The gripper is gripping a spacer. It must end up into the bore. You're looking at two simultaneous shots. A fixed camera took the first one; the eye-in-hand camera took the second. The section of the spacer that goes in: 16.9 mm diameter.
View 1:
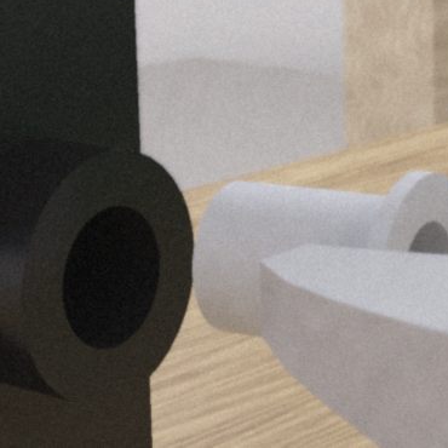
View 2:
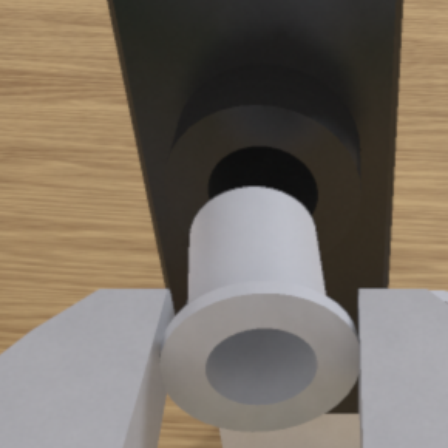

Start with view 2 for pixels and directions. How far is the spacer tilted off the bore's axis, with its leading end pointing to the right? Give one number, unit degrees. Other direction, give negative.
-7
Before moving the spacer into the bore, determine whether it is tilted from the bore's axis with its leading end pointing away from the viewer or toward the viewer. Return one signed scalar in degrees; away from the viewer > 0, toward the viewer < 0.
1
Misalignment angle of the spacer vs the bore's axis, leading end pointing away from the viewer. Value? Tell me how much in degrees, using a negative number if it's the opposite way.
1
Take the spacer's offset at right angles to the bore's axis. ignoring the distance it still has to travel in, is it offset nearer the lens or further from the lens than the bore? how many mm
nearer the lens, 5 mm
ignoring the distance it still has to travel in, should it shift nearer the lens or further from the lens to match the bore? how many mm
further from the lens, 5 mm
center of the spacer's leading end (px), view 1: (233, 255)
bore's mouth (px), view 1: (112, 277)
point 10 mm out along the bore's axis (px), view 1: (177, 290)
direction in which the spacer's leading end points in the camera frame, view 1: [-0.84, -0.07, 0.54]
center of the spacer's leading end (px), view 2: (253, 239)
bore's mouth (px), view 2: (263, 193)
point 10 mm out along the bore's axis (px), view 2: (258, 233)
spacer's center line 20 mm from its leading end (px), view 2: (260, 344)
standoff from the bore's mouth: 18 mm
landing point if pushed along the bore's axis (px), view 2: (263, 165)
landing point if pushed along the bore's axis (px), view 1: (113, 234)
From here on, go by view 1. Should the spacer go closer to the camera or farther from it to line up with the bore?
Farther
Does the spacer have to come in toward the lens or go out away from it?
out
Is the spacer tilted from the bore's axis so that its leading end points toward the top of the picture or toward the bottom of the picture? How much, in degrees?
down, 3°
